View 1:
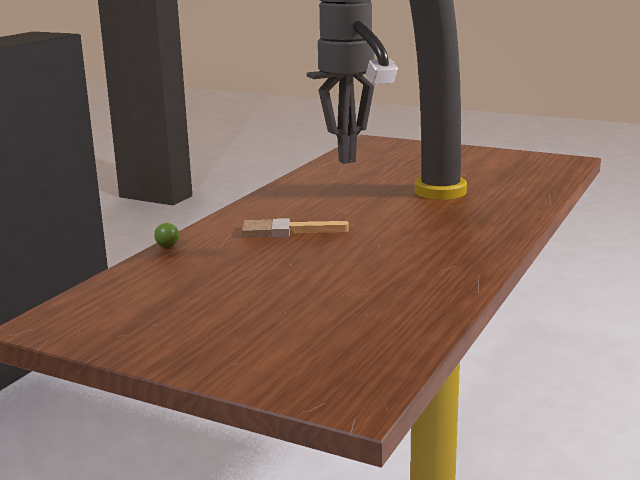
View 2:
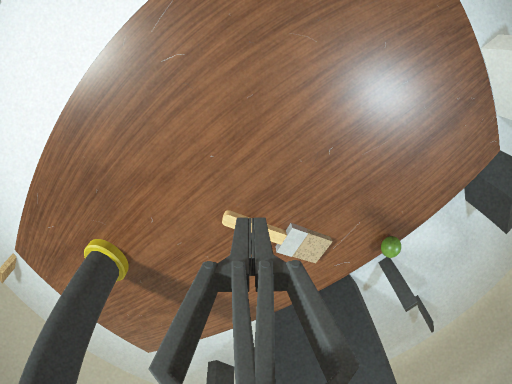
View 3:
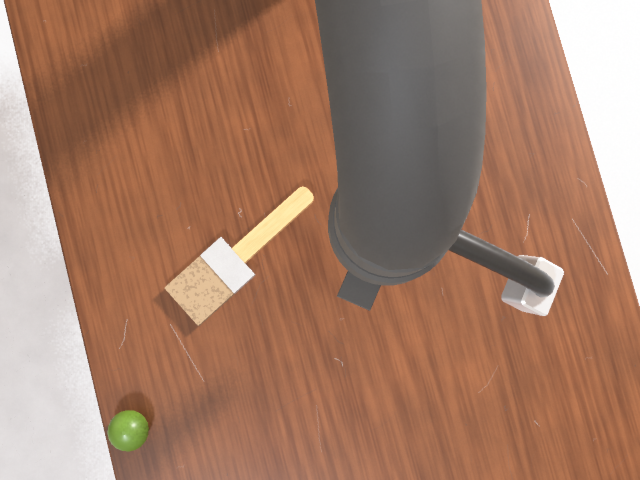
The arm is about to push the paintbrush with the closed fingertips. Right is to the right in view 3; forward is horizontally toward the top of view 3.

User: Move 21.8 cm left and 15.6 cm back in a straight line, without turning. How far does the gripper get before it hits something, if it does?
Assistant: All the way
